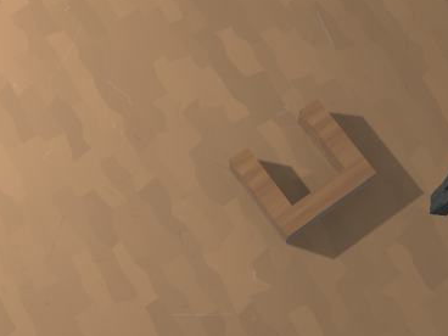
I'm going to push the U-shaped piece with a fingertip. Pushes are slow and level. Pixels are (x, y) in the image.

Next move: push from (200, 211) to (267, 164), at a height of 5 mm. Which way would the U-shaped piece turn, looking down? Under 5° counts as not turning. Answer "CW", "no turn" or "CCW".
CW
